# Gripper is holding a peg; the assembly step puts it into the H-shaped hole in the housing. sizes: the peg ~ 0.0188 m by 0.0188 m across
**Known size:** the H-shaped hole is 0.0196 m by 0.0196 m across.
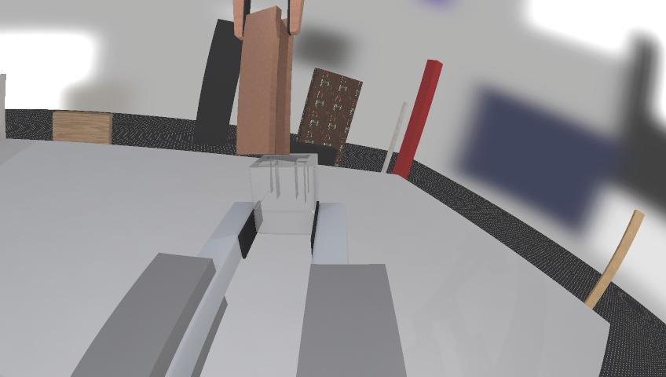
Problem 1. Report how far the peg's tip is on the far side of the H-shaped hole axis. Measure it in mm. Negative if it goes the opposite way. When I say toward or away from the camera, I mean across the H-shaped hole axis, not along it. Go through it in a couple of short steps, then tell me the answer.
Leading end at (263, 154), H-shaped hole at (285, 159)
Gap along the axis ≈ 2.8 mm
Pushed straight in, it lands at (263, 159)
Its miss has a component of 1.3 px to the far side
Scale that way ≈ 0.44 px/mm
Offset = 1.3 / 0.44 = 3.0 mm
Answer: 3.0
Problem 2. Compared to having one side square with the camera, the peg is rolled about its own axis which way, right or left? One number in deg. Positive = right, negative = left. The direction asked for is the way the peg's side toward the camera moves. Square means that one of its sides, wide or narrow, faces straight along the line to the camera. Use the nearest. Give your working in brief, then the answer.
Across its leading end, its midline runs from (248, 154) to (279, 154)
Square to the camera, that would run from (244, 154) to (282, 154)
So it's rolled about 35° left
Answer: -35
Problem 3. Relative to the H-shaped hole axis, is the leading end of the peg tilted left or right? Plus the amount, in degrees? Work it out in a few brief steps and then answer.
Leading end at (263, 154)
50 mm back along its center line: (267, 57)
If it were straight, that would be at (259, 51)
The difference has a component of 6.9 px right
At about 2.04 px/mm, that's 6.9 / 2.04 = 3.4 mm
Its rear end leans asin(3.4 / 50) = 4° that way, so its leading end points left
Answer: 4° left
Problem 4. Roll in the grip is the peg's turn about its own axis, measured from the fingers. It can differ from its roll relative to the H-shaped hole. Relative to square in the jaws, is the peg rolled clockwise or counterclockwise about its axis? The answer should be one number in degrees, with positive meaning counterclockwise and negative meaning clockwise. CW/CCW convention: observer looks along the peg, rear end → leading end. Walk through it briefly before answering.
Across its leading end, its midline runs from (248, 154) to (279, 154)
Square in the fingers, that would run from (245, 154) to (282, 154)
So it's rolled about 19° clockwise
Answer: -19
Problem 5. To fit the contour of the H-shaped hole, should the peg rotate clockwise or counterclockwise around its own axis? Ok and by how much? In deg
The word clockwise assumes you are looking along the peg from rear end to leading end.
19° counterclockwise
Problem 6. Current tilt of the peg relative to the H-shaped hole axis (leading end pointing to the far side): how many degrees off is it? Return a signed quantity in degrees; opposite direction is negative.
-13
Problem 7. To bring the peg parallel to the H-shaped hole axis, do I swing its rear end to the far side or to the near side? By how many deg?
13° to the near side
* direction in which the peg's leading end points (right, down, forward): [-0.01, 0.99, 0.10]
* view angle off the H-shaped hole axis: 78°
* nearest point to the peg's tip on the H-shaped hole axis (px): (285, 154)
